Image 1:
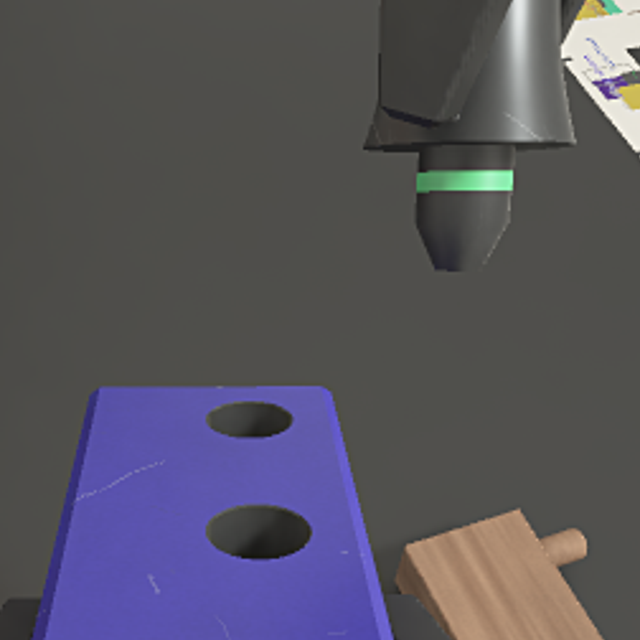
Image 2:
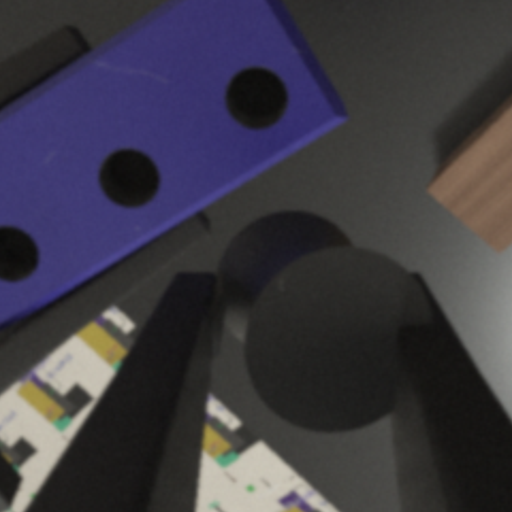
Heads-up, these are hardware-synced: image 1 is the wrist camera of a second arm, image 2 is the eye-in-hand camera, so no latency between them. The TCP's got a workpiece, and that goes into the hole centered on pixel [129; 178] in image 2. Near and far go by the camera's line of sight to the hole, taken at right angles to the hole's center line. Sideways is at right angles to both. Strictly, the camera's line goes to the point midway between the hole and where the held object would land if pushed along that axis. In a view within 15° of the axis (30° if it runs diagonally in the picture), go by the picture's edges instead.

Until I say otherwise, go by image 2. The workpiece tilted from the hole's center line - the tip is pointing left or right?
Left
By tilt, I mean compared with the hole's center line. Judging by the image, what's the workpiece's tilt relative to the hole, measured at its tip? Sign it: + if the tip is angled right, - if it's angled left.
-7.8°
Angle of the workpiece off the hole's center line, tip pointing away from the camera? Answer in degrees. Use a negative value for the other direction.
11.8
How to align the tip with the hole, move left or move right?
Left
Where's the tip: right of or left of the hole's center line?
Right
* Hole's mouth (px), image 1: [258, 530]
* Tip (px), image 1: [457, 270]
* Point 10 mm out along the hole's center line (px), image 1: [260, 456]
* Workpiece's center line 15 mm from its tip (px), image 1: [467, 138]
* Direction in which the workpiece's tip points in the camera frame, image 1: [0.01, 0.94, 0.33]
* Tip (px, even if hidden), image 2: [274, 267]
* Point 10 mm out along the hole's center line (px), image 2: [119, 190]
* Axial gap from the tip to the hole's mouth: 25.1 mm
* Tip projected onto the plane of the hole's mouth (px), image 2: [278, 227]
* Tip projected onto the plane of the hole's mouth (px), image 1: [434, 451]
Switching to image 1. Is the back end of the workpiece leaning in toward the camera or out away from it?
away
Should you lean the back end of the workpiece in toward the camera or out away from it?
toward
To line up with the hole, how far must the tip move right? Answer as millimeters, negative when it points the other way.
-21.5
